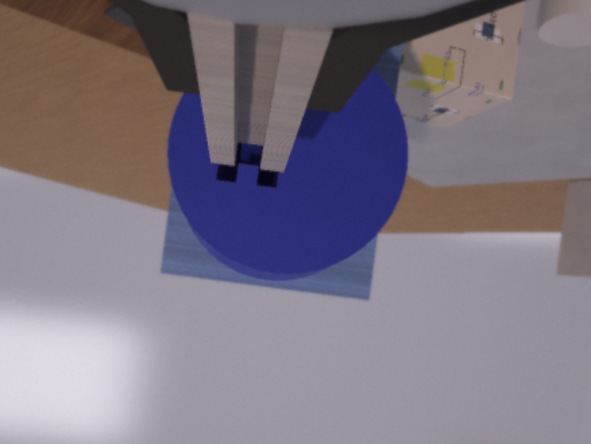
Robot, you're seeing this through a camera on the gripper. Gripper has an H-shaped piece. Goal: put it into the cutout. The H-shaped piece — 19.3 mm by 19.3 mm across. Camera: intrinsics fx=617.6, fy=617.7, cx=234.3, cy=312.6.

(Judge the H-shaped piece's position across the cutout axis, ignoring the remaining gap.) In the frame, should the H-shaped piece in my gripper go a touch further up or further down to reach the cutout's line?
up
